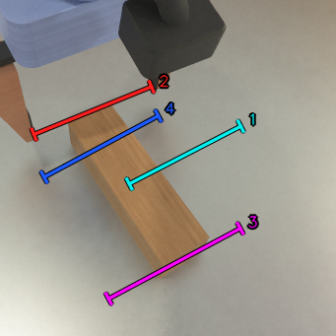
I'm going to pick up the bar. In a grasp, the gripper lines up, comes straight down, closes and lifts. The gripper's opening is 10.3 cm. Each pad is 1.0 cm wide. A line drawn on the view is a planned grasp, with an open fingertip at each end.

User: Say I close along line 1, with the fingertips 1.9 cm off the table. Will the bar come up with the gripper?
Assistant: No
